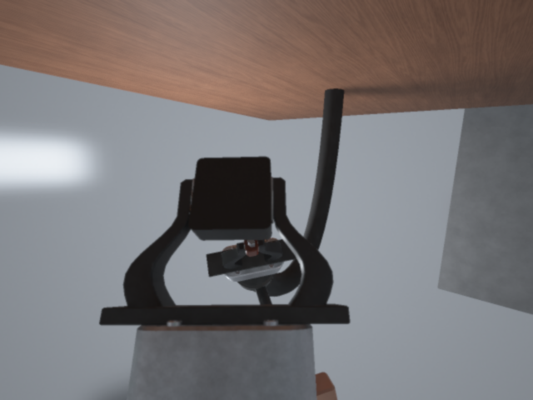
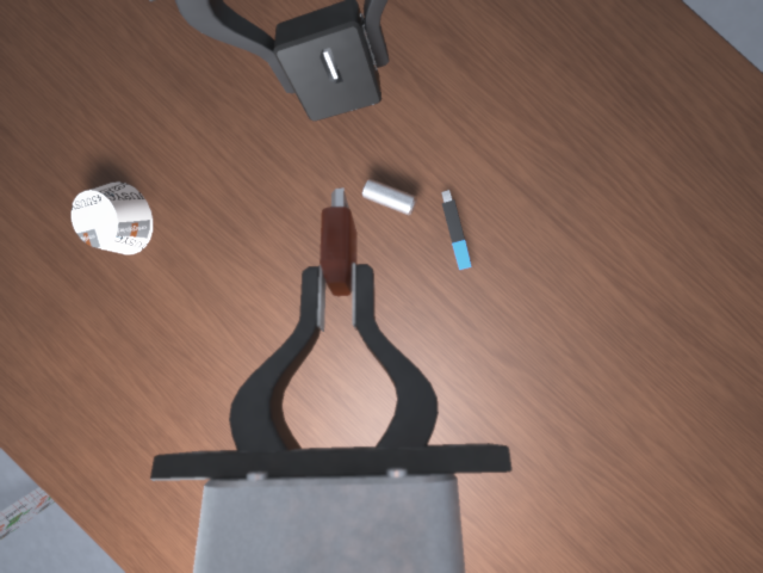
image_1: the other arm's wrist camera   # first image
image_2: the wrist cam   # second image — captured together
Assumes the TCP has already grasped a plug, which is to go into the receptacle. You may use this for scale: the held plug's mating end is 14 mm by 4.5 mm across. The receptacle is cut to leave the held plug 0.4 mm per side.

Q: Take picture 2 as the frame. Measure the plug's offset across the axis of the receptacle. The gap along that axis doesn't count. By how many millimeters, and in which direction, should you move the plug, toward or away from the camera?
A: 9.3 mm toward the camera

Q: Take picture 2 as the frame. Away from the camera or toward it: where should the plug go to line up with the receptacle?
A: Toward it

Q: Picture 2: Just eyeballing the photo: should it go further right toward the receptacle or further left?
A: It should go further left.

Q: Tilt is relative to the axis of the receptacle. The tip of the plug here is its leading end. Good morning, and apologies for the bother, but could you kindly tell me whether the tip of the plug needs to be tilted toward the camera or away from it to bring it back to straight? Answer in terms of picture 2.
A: Away

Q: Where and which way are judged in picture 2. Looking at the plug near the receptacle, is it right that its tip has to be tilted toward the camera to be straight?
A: No

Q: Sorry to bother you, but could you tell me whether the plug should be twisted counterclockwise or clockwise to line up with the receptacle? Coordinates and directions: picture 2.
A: Counterclockwise

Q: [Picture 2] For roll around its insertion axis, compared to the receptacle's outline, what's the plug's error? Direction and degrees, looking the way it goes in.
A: Clockwise 11°

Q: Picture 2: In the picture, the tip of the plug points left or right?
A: right

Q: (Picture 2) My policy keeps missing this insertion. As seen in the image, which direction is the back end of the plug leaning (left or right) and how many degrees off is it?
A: Left, 2 degrees

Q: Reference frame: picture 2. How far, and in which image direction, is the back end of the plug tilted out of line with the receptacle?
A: 2° to the left
